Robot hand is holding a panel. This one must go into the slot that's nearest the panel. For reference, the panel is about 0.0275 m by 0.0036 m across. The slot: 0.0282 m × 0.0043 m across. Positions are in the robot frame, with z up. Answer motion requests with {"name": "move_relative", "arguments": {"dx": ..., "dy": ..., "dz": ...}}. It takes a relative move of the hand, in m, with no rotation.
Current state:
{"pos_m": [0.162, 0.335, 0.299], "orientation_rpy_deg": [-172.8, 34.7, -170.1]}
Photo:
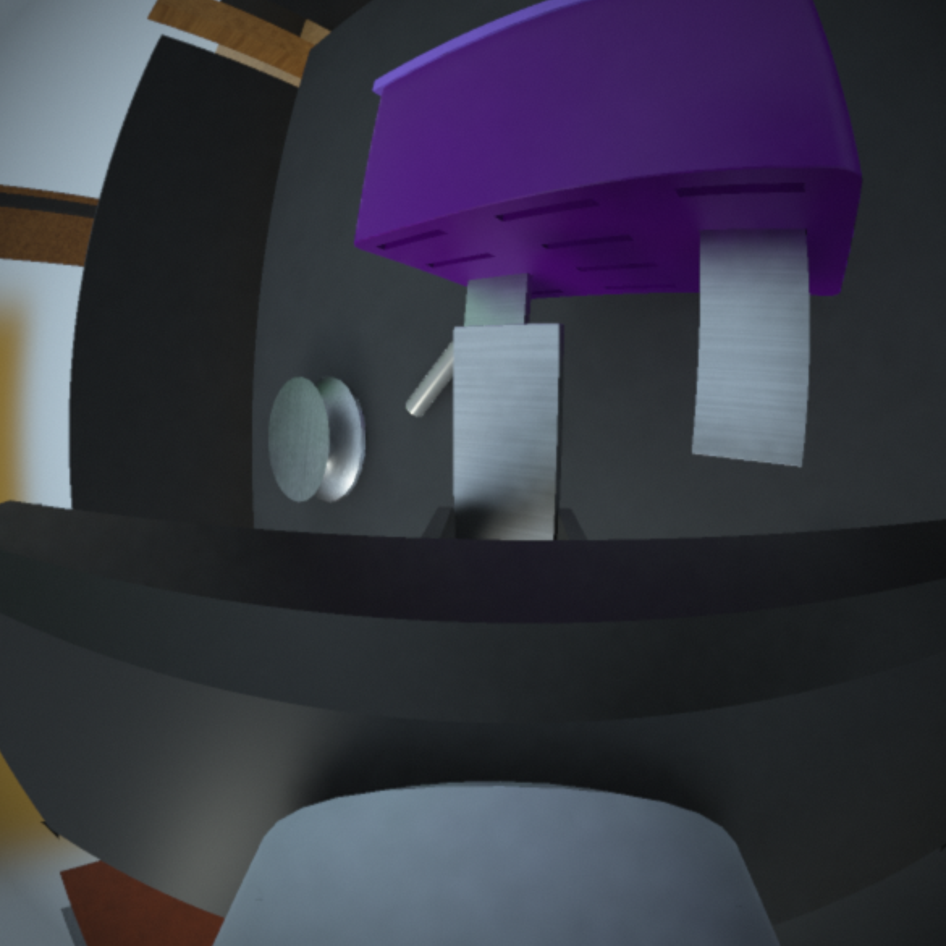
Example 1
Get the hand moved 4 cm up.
{"name": "move_relative", "arguments": {"dx": 0.000, "dy": 0.000, "dz": 0.040}}
